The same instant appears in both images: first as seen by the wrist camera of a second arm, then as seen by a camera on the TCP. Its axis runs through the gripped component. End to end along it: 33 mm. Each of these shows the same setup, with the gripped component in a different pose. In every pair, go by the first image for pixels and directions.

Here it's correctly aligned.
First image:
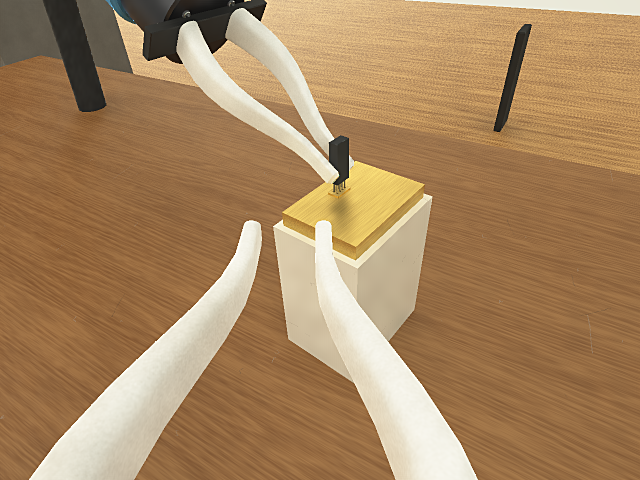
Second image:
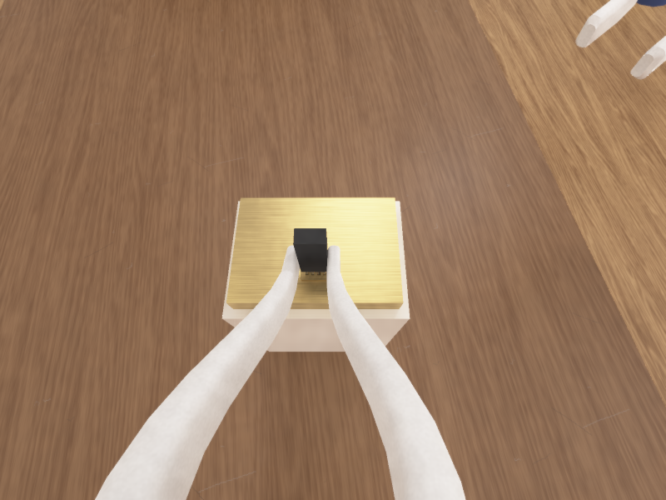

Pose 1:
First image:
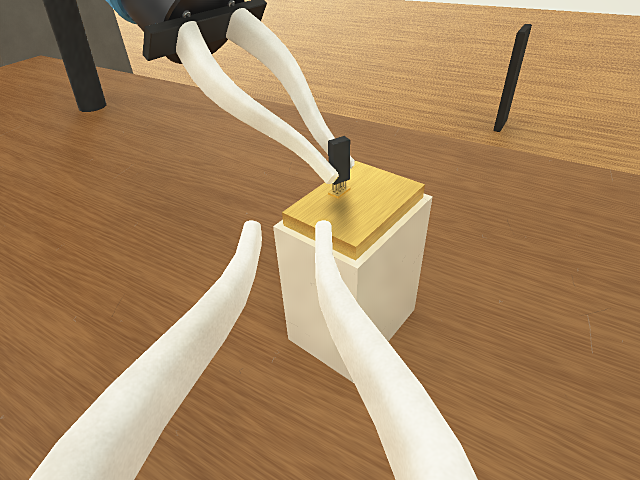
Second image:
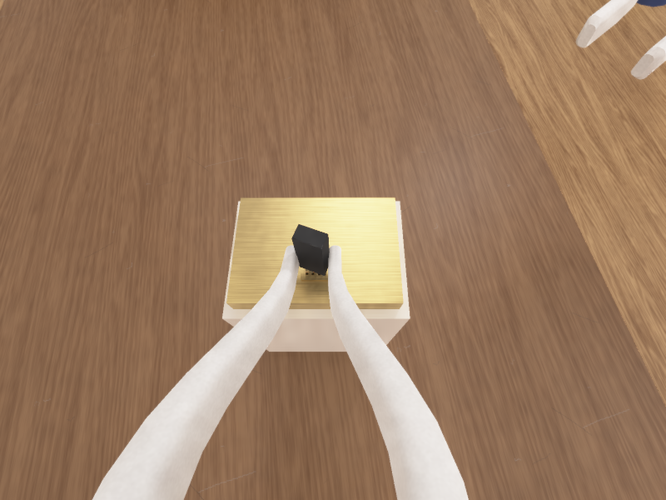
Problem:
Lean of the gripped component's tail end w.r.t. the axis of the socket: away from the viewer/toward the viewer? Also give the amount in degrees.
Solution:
0°
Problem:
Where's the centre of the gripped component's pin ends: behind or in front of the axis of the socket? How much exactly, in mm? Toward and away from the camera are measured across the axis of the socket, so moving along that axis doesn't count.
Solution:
0.0 mm
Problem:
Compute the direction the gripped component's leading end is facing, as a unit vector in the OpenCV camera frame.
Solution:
[0.04, 0.77, 0.64]

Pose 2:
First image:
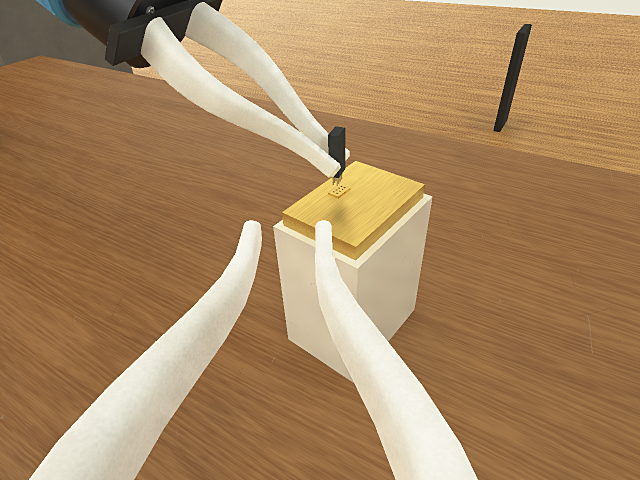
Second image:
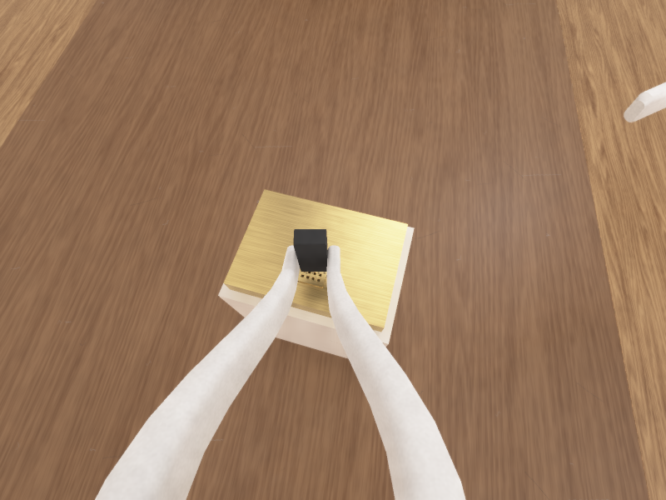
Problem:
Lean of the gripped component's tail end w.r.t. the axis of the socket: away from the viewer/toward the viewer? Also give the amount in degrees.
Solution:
0°
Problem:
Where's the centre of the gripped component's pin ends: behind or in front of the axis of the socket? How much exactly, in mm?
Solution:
2.3 mm in front
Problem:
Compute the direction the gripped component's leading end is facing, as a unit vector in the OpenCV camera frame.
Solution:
[0.04, 0.77, 0.64]

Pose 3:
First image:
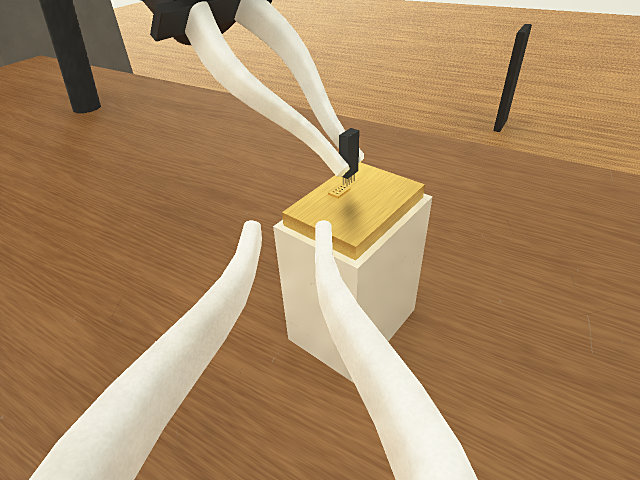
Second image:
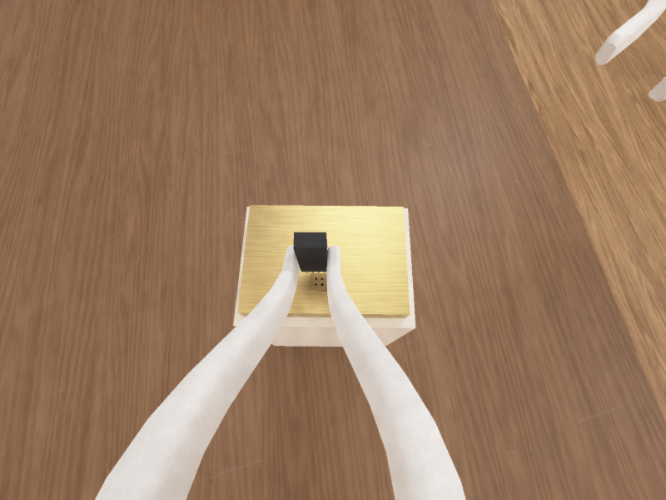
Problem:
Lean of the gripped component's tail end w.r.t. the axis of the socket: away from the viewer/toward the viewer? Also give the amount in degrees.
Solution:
0°
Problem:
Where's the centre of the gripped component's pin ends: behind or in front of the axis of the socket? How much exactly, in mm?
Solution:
0.6 mm behind
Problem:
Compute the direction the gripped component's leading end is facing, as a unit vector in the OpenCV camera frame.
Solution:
[0.04, 0.77, 0.64]
